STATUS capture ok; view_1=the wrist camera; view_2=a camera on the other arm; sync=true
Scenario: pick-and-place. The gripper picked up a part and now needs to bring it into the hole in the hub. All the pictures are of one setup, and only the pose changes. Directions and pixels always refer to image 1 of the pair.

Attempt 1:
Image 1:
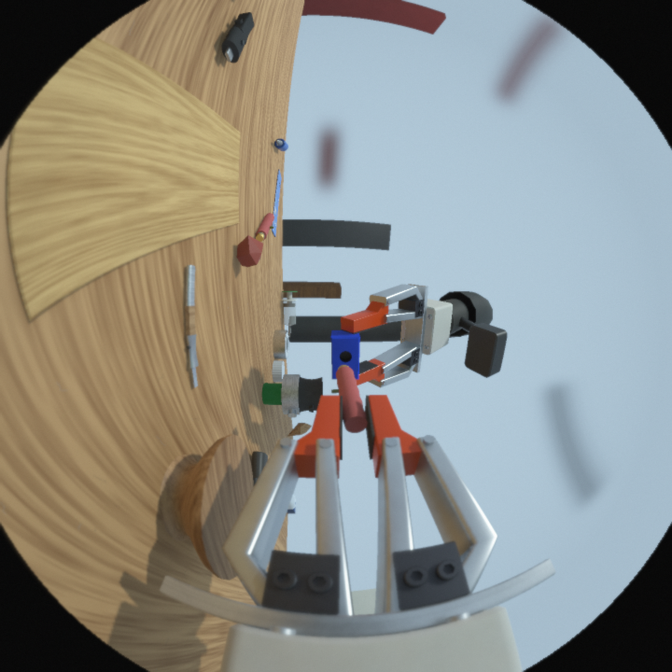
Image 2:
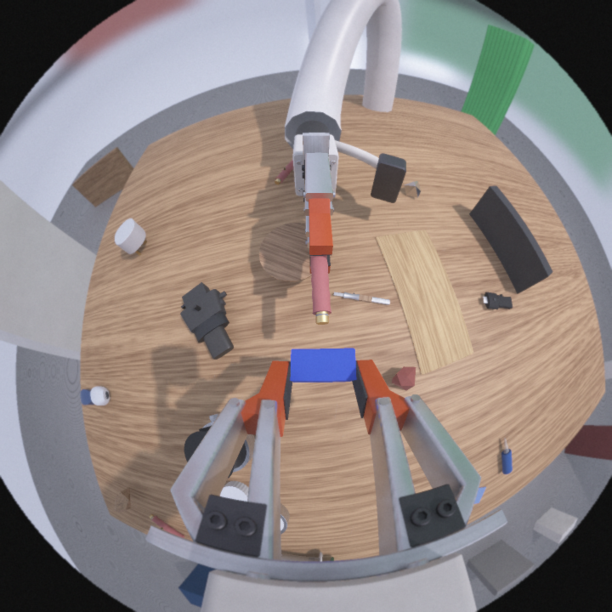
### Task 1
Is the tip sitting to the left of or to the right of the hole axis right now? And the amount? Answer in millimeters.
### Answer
2 mm left
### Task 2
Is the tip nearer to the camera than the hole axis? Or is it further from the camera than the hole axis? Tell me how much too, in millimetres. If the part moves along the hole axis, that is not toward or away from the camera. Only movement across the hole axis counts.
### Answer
2 mm further
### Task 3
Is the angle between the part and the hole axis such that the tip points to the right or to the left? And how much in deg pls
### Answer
5.6 deg left
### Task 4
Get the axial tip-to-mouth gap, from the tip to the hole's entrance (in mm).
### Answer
18

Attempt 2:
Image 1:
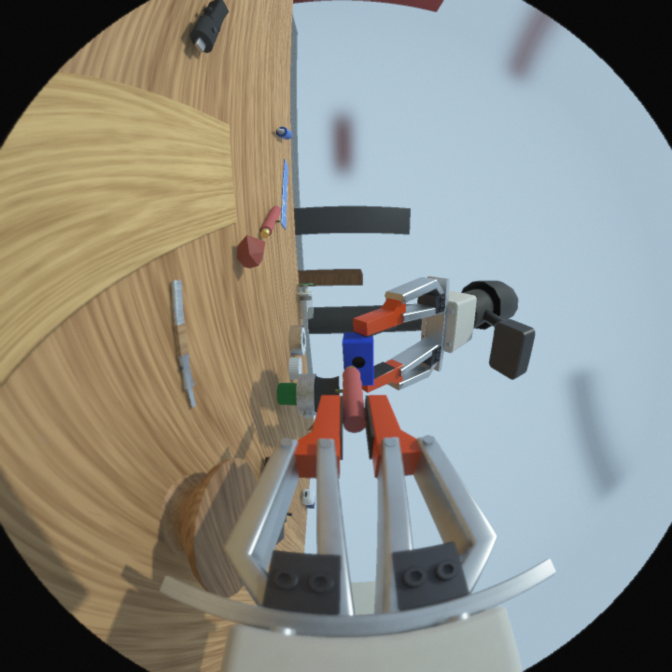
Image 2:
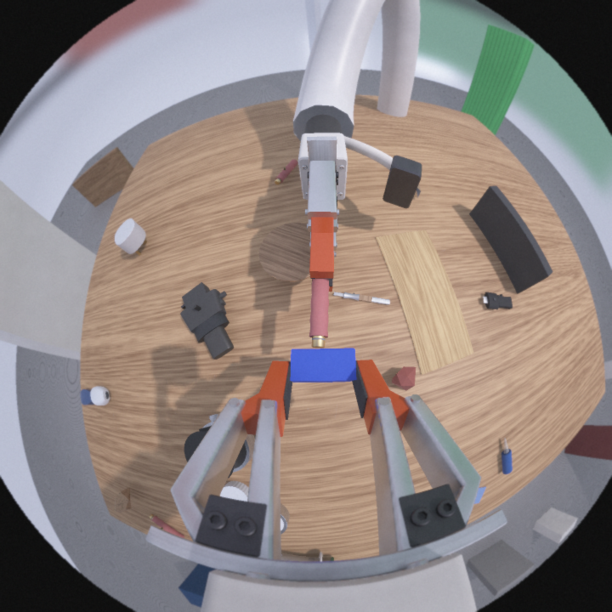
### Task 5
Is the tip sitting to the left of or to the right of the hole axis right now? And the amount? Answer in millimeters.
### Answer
5 mm left
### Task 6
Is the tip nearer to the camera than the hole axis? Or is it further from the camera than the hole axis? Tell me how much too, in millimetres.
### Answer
5 mm further
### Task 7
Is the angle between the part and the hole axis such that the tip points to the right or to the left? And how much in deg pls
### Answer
4.8 deg left
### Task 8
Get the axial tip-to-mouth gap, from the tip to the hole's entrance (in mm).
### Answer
4

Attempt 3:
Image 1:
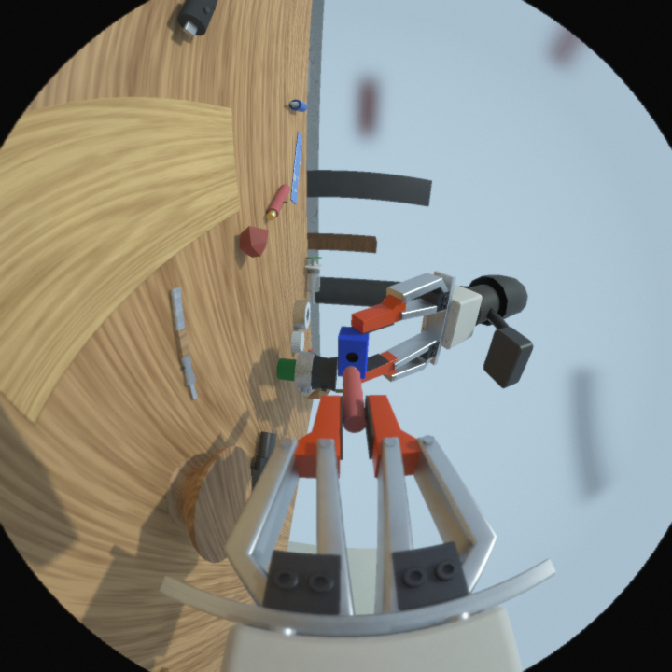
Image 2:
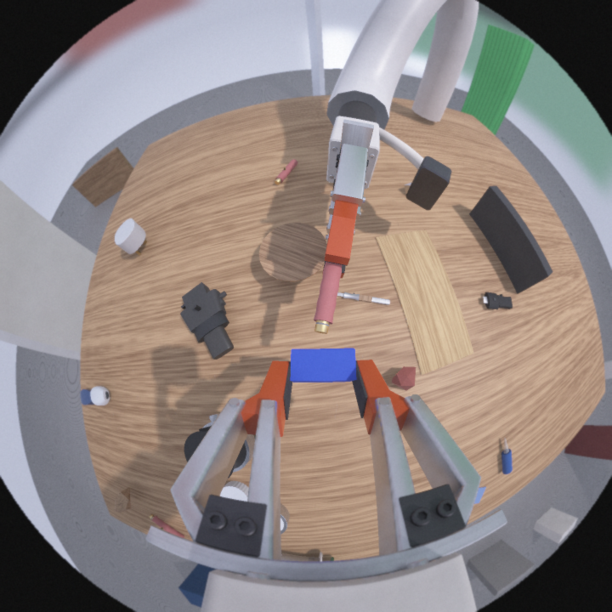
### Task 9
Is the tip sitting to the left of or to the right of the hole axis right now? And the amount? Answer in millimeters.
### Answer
1 mm right
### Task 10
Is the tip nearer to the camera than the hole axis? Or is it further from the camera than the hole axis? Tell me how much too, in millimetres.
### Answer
3 mm further
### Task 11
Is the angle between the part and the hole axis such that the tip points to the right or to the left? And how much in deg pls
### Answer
7.2 deg left
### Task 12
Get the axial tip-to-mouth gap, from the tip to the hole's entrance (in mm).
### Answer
12
